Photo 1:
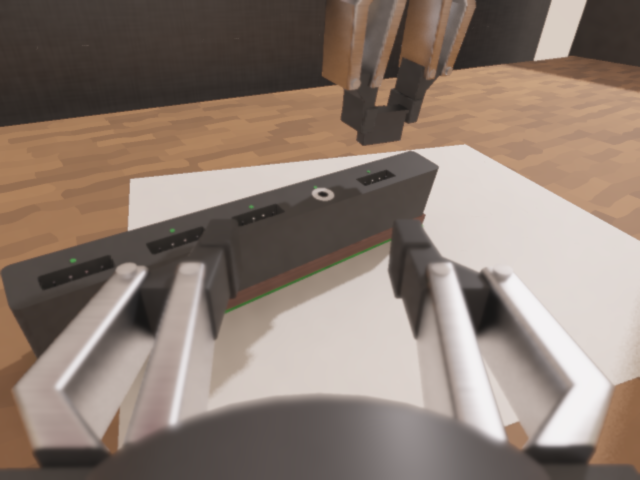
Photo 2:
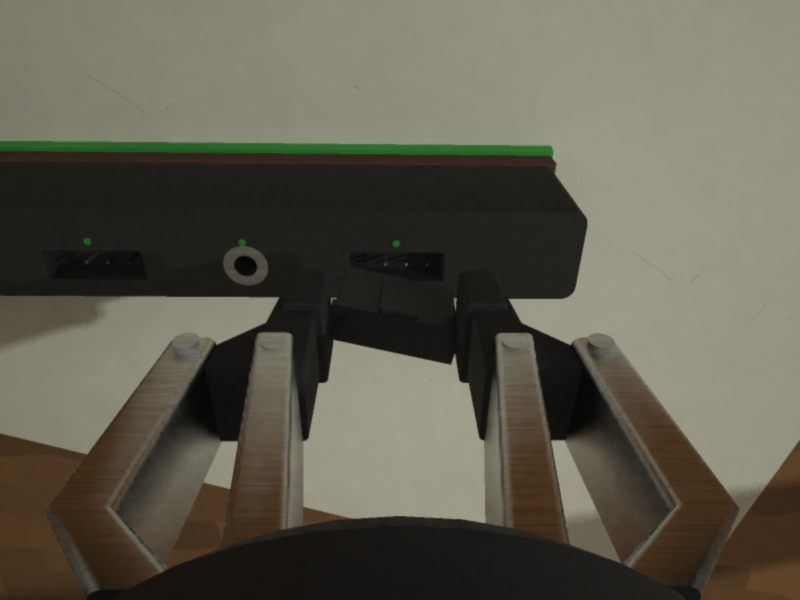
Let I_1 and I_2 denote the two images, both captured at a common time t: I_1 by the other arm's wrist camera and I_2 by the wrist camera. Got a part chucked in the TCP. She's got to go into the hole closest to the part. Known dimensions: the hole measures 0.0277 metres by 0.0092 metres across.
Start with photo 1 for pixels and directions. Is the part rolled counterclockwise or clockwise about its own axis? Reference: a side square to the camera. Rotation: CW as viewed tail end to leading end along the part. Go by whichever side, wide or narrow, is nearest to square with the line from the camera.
Counterclockwise

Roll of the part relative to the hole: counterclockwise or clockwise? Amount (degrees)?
Clockwise, 13 degrees

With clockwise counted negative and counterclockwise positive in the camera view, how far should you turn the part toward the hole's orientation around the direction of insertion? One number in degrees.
+13°

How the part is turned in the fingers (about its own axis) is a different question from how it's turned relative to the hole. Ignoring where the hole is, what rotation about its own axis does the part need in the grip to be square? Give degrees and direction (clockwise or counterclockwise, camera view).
13° counterclockwise

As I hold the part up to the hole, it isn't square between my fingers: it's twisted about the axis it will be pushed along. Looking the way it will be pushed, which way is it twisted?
Clockwise

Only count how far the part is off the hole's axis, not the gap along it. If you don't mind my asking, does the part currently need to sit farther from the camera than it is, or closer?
closer

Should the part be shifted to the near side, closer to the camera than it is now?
Yes

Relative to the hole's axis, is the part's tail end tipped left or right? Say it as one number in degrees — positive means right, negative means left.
-3

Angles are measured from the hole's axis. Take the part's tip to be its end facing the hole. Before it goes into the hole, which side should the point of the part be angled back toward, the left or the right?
It should be angled back toward the left.

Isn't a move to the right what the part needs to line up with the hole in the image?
Yes

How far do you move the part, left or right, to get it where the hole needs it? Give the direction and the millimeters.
3.9 mm right
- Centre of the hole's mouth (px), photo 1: (376, 177)
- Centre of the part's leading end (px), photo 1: (378, 140)
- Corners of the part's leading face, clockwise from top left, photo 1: (355, 140), (393, 134), (401, 140), (362, 146)
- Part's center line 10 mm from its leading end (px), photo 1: (381, 124)
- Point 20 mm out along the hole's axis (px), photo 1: (383, 148)
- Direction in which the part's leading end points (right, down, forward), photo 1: [-0.07, 0.77, 0.63]
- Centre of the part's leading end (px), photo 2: (396, 291)
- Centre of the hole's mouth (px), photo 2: (396, 266)
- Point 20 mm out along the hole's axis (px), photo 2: (395, 303)
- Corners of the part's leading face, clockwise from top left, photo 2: (345, 264), (454, 289), (444, 318), (338, 294)
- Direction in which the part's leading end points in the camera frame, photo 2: [0.03, -0.49, 0.87]
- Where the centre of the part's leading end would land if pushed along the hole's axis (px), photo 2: (396, 250)
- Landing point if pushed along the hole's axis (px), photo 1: (370, 173)
